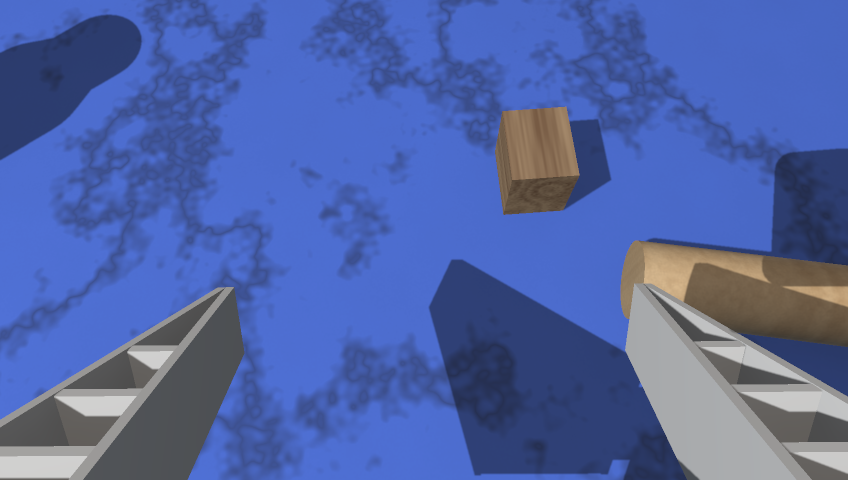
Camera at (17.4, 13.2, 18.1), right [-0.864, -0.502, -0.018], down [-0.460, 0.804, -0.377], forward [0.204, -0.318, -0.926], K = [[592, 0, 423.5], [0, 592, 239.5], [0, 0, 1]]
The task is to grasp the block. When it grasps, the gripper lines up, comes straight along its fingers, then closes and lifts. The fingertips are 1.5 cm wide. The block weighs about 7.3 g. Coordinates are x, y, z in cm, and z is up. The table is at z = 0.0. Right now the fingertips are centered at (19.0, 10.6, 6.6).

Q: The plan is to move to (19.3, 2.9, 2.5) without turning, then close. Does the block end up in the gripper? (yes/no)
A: yes

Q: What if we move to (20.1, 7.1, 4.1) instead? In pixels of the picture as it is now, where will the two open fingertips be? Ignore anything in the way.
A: (314, 212) and (613, 208)

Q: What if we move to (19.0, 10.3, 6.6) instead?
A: (247, 309) and (634, 306)
